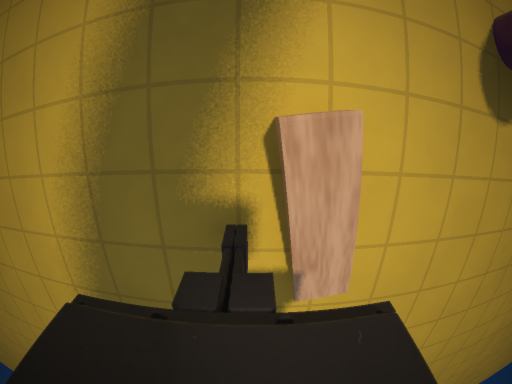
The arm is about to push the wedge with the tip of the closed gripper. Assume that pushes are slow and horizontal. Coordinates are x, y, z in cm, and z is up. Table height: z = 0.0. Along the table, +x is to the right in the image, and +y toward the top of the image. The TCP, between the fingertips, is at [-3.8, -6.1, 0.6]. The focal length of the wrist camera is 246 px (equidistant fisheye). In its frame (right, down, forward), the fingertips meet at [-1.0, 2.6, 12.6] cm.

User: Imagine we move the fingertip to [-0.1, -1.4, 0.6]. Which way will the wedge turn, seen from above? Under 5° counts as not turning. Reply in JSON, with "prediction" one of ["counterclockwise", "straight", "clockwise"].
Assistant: {"prediction": "clockwise"}

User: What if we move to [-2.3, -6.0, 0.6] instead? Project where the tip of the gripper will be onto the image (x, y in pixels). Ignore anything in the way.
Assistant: [266, 241]
